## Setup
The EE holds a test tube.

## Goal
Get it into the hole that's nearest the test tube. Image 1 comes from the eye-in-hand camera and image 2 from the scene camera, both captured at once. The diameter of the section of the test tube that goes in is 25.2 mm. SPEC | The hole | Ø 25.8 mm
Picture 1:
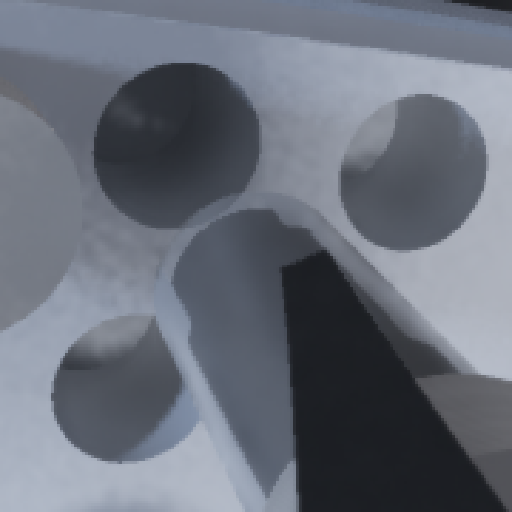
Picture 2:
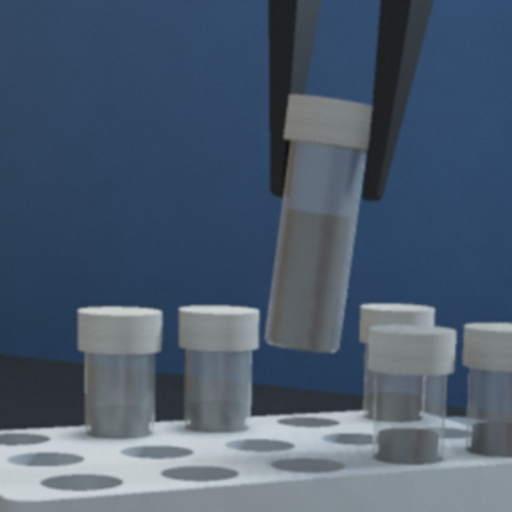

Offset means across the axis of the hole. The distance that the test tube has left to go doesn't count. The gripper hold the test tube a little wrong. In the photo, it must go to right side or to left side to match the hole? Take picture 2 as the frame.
Right side
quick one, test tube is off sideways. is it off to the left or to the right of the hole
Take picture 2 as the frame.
to the left
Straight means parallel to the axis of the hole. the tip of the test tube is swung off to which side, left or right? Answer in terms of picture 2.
left
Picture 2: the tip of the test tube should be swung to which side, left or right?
right
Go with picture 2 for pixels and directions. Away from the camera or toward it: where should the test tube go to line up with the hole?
Toward it
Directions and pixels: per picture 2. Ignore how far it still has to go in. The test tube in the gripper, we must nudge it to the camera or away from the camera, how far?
To the camera, 6.5 mm.
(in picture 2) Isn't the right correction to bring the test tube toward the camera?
Yes
